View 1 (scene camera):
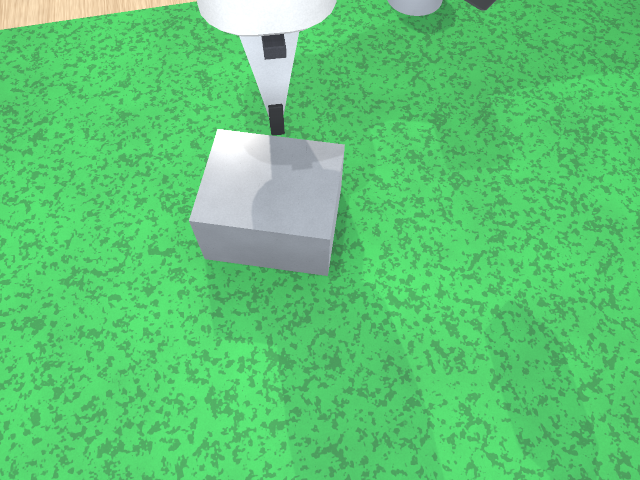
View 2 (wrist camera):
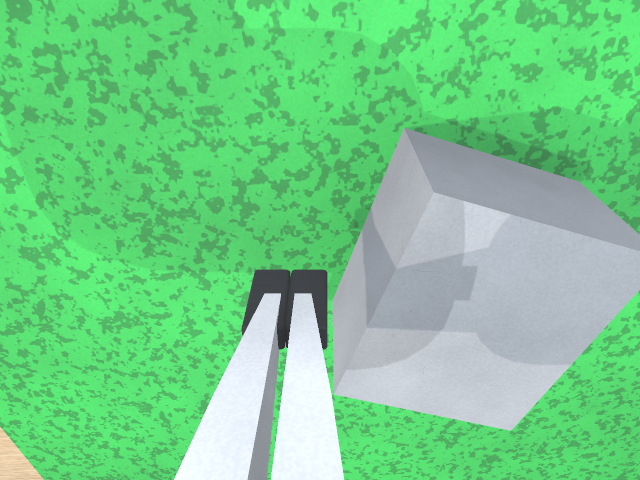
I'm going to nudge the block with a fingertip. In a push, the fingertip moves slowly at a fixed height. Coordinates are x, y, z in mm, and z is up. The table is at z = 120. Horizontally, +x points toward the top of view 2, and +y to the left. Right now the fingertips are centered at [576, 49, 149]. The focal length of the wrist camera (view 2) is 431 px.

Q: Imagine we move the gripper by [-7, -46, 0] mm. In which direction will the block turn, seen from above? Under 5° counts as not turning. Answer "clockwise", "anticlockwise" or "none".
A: none
